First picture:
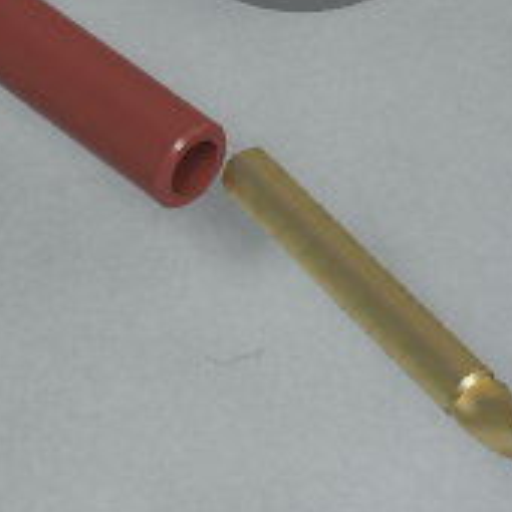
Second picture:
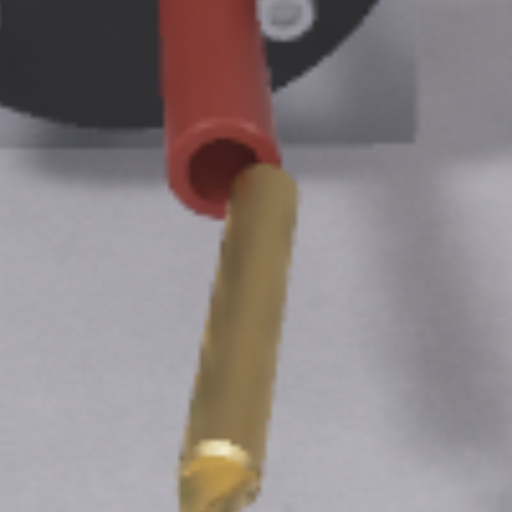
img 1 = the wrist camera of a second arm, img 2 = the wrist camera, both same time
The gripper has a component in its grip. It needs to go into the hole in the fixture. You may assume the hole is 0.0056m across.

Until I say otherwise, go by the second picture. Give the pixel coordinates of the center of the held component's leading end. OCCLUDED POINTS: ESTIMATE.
(265, 190)

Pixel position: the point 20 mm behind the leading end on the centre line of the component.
(238, 357)

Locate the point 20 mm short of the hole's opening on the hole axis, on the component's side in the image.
(239, 335)

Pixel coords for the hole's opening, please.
(224, 172)

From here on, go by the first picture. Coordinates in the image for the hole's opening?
(194, 168)

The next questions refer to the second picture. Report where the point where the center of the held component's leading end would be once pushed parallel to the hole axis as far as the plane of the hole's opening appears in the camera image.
(263, 170)

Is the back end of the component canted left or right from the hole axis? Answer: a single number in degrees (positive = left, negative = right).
9.0

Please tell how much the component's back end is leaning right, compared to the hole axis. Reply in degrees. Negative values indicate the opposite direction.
-9.0

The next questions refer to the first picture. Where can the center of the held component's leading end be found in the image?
(240, 167)

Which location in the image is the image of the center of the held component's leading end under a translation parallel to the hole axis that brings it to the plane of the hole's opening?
(218, 151)
